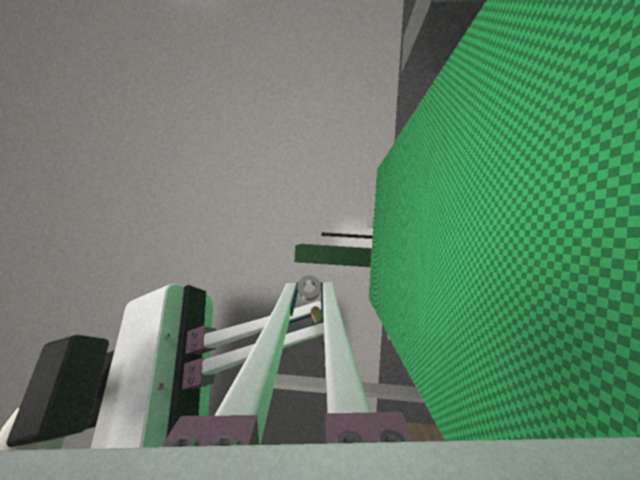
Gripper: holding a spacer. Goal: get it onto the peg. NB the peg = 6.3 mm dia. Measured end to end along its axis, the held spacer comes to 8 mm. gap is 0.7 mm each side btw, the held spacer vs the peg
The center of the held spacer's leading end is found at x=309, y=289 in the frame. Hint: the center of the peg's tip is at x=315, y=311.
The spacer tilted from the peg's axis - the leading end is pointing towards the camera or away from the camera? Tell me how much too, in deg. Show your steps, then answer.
Leading end at x=309, y=289
10 mm back along its center line: x=308, y=285
If it were straight, that would be at x=308, y=284
The difference has a component of 0.5 px towards the camera
At about 1.59 px/mm, that's 0.5 / 1.59 = 0.3 mm
Its tail end leans asin(0.3 / 10) = 2° that way, so its leading end points away from the camera
Final answer: Away, 2°
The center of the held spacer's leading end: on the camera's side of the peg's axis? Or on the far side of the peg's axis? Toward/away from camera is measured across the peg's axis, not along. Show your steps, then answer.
Leading end at x=309, y=289, peg at x=315, y=311
Gap along the axis ≈ 2.3 mm
Pushed straight on, it lands at x=309, y=290
Its miss has a component of 20.8 px away from the camera
Scale that way ≈ 1.56 px/mm
Offset = 20.8 / 1.56 = 13.3 mm
Final answer: Far side
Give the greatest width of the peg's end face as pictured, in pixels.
10 px
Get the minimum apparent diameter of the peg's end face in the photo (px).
10 px
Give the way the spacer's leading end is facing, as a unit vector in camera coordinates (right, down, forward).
[0.01, 0.47, 0.88]
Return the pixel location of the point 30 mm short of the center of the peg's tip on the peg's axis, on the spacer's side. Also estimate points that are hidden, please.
x=311, y=298
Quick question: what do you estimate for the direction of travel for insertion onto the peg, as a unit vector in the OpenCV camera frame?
[0.05, 0.48, 0.87]
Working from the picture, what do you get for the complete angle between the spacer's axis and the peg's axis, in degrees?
3°
